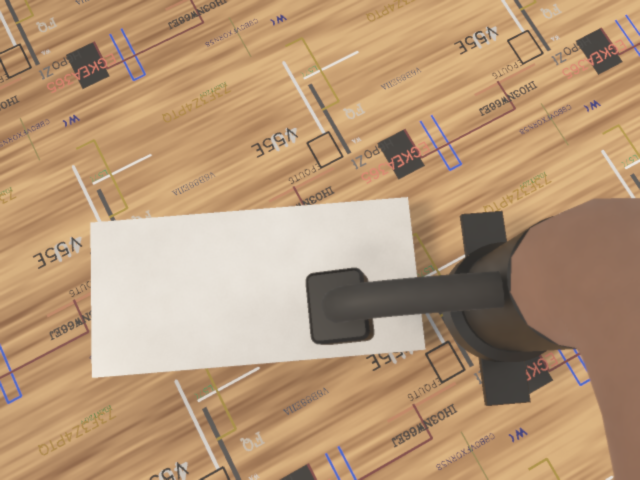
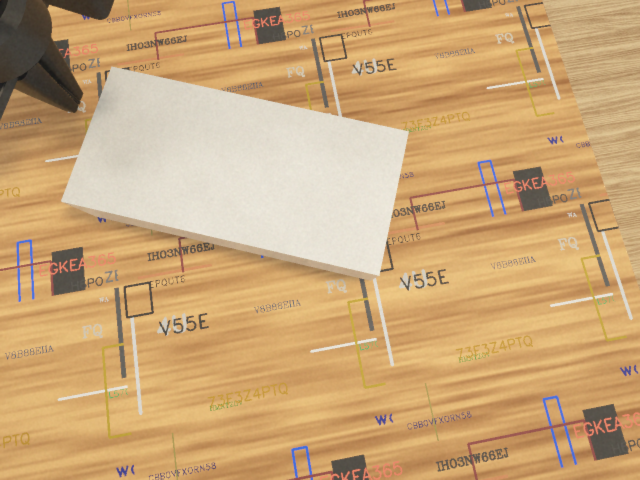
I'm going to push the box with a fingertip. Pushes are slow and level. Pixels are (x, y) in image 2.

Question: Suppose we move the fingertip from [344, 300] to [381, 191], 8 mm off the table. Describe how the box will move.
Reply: It slides, and turns counterclockwise by about 30° (seen from above).
